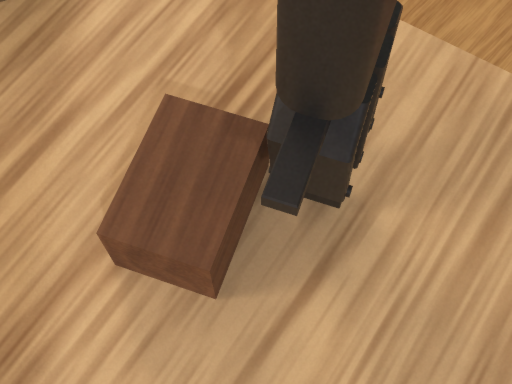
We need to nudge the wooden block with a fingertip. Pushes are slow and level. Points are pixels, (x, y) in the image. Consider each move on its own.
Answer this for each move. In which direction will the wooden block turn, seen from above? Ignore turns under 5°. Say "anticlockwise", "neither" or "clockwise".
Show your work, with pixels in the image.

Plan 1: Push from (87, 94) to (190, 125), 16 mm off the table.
Center of mass: (190, 195)
Looking along the push, its line passes 32 mm left of the center of mass.
Pushing on the left turns it clockwise.
Answer: clockwise

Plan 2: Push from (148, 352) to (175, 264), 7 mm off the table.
Center of mass: (190, 195)
The line of the push goes through the center of mass.
That leaves almost no lever to turn it.
Answer: neither

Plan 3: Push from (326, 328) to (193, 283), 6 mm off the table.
Center of mass: (190, 195)
Looking along the push, its line passes 31 mm left of the center of mass.
Pushing on the left turns it clockwise.
Answer: clockwise

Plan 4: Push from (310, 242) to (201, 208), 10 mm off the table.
Center of mass: (190, 195)
Looking along the push, its line passes 1 mm left of the center of mass.
That leaves almost no lever to turn it.
Answer: neither

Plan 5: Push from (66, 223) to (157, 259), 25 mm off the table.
Center of mass: (190, 195)
Looking along the push, its line passes 32 mm right of the center of mass.
Pushing on the right turns it counterclockwise.
Answer: anticlockwise

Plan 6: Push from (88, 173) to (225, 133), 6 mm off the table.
Center of mass: (190, 195)
Looking along the push, its line passes 31 mm left of the center of mass.
Pushing on the left turns it clockwise.
Answer: clockwise

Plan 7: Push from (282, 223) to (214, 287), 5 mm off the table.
Center of mass: (190, 195)
Looking along the push, its line passes 32 mm left of the center of mass.
Pushing on the left turns it clockwise.
Answer: clockwise

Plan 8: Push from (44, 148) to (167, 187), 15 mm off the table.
Center of mass: (190, 195)
Looking along the push, its line passes 1 mm left of the center of mass.
That leaves almost no lever to turn it.
Answer: neither
